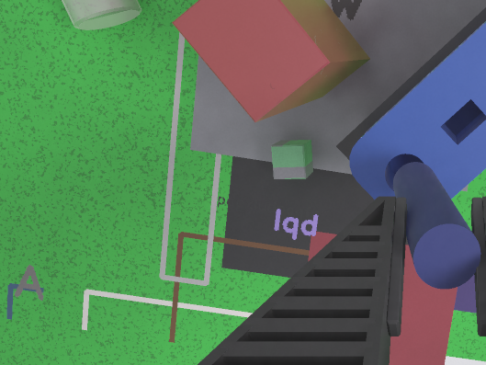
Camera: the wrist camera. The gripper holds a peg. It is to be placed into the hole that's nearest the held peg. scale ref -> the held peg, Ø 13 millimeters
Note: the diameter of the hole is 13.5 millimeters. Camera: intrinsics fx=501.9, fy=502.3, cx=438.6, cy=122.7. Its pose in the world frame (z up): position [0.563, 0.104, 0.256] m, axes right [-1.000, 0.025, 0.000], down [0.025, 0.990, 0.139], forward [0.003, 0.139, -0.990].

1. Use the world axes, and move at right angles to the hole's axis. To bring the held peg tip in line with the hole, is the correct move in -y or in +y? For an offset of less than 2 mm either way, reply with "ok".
ok
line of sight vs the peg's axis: 16°
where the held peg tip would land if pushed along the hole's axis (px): x=416, y=175
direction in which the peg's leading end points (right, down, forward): [-0.16, -0.14, 0.98]
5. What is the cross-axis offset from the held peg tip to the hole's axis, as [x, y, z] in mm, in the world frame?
[3.2, -0.3, 0.0]
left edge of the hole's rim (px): x=384, y=174
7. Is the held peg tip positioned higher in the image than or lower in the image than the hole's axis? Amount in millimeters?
lower, 0.2 mm
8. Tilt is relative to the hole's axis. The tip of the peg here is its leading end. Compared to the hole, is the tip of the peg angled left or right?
Left.
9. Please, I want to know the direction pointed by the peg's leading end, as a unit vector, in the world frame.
[0.16, 0.00, -0.99]
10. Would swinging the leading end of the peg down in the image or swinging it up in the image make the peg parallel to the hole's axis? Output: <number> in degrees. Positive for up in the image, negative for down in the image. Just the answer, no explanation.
0
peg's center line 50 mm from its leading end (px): x=443, y=247
